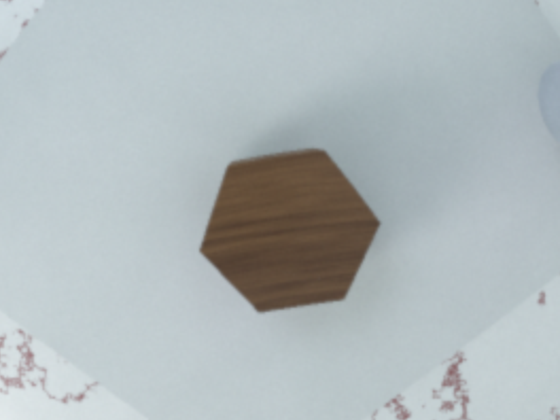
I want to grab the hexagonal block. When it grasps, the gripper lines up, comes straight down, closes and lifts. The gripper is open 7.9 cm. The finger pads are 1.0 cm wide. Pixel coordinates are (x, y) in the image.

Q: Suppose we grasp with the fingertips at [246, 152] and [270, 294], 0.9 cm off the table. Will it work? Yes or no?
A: Yes
